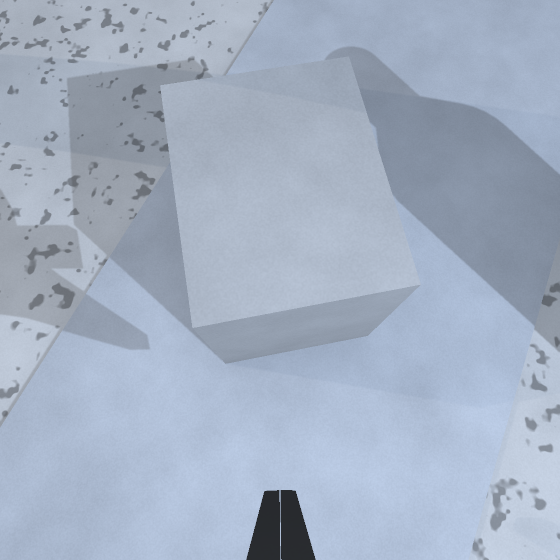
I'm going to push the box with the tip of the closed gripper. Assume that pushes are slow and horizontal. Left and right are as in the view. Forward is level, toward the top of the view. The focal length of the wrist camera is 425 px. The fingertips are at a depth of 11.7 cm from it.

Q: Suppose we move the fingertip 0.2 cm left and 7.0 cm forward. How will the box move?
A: It slides along with almost no turn.
